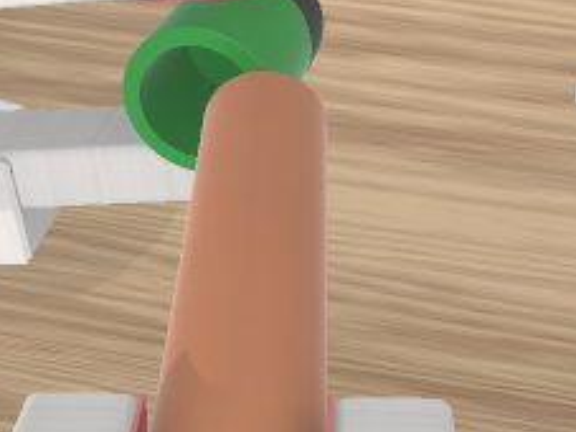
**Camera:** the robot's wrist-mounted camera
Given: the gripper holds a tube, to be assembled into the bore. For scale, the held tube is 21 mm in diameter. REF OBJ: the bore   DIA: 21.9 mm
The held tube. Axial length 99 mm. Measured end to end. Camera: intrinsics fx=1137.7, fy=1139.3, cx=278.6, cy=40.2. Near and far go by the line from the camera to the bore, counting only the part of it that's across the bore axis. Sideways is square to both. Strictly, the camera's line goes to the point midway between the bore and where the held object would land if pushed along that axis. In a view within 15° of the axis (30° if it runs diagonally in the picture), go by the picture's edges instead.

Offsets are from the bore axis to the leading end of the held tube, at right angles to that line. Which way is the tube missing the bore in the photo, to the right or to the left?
It's missing it to the right.
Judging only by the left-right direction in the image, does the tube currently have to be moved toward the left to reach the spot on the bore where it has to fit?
Yes
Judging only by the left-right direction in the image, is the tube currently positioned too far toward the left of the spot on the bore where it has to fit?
No
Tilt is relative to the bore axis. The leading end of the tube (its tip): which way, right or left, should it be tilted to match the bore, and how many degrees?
Right, 13°
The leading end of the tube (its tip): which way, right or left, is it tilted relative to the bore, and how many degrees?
Left, 13°
